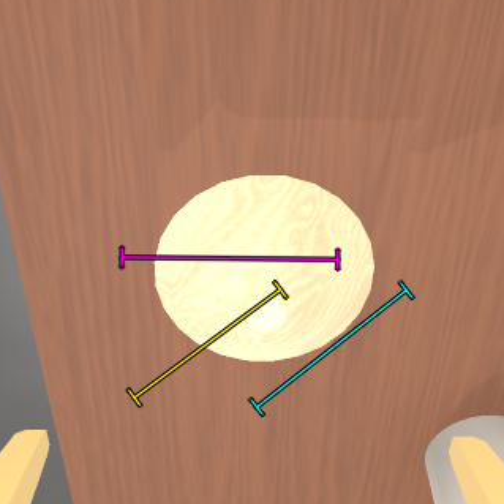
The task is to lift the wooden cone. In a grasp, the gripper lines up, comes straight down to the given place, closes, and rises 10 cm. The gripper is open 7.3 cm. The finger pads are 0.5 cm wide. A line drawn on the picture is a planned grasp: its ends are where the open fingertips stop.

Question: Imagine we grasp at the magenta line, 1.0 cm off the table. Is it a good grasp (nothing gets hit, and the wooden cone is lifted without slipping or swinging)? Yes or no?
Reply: No
